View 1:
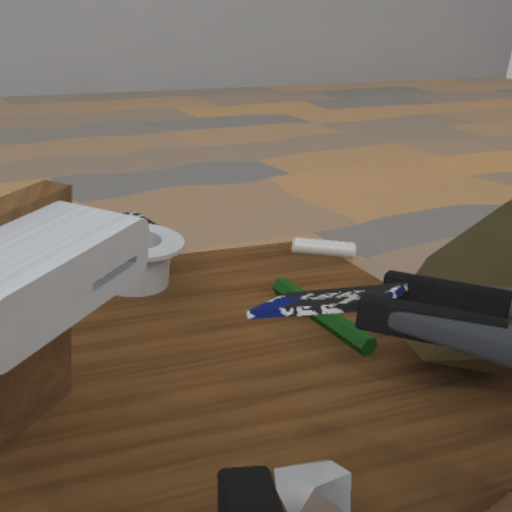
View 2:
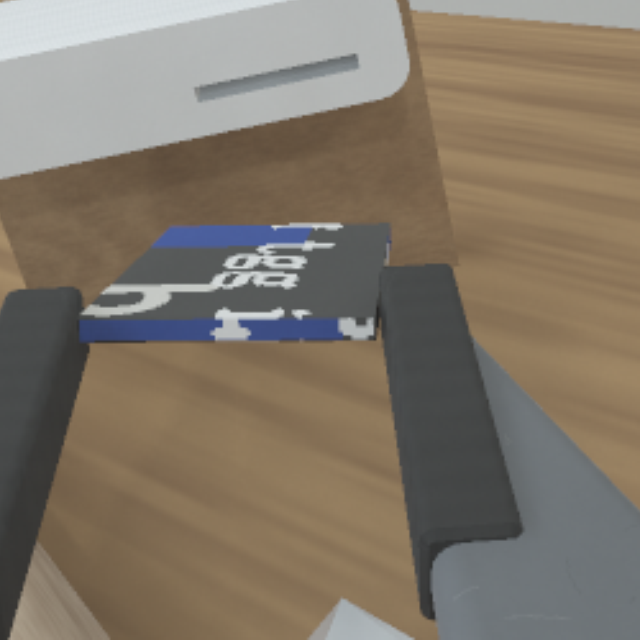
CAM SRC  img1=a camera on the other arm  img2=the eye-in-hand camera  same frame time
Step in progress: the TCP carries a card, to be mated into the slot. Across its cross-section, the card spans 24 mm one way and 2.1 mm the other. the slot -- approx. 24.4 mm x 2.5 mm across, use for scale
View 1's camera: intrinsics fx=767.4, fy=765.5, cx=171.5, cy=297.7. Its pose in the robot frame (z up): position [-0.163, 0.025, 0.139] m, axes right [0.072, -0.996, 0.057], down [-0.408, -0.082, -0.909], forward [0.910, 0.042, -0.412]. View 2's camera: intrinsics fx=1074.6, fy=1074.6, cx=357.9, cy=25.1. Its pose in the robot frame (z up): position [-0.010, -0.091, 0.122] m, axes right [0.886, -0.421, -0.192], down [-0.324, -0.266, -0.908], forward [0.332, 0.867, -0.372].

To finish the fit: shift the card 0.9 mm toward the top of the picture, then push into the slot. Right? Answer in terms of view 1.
Not yet. That move goes the wrong way. Swing the card's rear end 16° toward the bottom of the picture and 13° to the far side, pivoting on its leading end. Turn it 9° counterclockwise, as seen from its rear end. Move the card 0.9 mm toward the bottom of the picture. Then slide it straight in.
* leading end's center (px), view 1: (267, 305)
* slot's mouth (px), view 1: (115, 272)
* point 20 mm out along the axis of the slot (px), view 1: (182, 288)
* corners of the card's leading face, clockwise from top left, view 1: (245, 311), (286, 292), (287, 300), (247, 319)
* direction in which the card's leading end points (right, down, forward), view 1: [-0.83, 0.08, 0.55]
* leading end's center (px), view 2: (280, 233)
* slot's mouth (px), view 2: (277, 78)
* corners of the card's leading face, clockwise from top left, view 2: (172, 225), (390, 222), (391, 241), (172, 244)
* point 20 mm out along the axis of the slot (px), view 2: (277, 141)
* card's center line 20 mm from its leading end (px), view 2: (250, 286)
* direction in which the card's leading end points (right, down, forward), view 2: [0.07, -0.04, 1.00]
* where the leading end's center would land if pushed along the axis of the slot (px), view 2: (279, 72)
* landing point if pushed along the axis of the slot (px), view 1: (116, 269)
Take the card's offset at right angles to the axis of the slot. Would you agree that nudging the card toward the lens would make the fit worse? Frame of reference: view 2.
Yes
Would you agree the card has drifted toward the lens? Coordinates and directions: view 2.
Yes
